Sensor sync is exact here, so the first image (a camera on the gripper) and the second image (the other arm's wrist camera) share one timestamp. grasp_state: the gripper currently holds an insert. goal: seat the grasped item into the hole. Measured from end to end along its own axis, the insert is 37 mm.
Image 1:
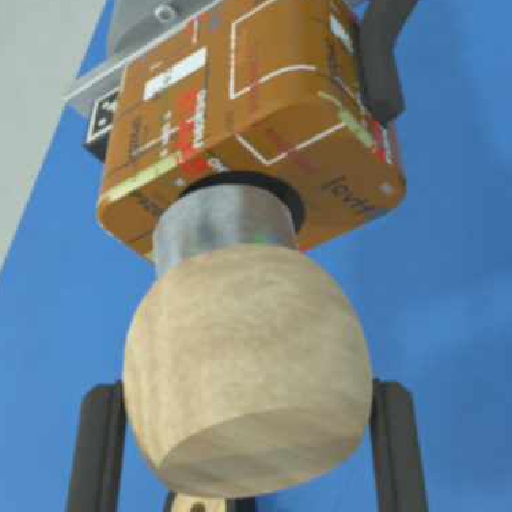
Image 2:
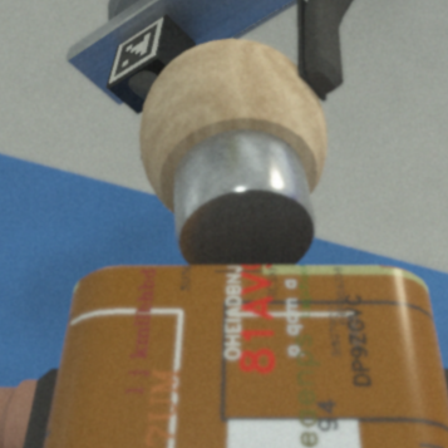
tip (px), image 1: [222, 227]
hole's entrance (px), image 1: [239, 215]
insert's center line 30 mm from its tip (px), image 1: [252, 402]
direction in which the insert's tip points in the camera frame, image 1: [-0.19, -0.70, 0.69]
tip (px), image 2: [247, 238]
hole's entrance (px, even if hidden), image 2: [268, 323]
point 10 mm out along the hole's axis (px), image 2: [267, 268]
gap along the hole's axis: 0.010 m
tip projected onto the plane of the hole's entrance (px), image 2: [246, 295]
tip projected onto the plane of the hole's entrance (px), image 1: [223, 182]

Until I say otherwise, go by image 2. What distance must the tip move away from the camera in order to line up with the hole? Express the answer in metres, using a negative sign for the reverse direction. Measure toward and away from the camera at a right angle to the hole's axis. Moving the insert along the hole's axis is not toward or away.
+0.009

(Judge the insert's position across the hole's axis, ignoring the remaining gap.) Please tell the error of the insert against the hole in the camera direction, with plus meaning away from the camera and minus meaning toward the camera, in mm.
-9 mm

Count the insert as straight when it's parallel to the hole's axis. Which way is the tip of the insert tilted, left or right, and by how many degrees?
Right, 6 degrees

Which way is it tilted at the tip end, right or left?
right

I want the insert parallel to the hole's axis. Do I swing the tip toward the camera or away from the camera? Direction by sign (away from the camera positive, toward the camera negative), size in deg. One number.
+8

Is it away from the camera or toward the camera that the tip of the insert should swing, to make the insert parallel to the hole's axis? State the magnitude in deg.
away, 8°

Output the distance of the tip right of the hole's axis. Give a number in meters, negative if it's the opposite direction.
-0.003

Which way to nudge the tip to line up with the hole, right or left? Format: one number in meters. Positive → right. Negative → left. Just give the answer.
+0.003
